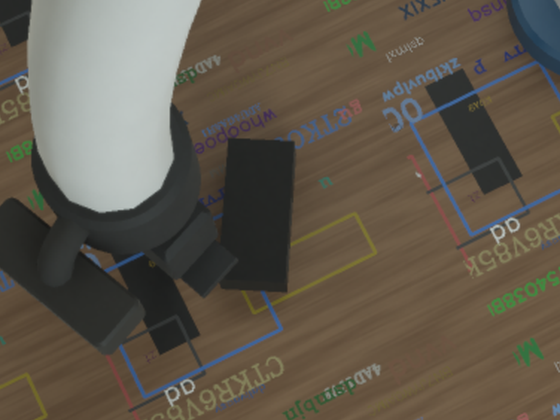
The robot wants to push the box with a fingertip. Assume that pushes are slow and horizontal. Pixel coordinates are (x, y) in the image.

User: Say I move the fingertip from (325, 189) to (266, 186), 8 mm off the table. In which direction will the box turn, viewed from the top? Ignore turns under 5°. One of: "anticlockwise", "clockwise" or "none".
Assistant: anticlockwise
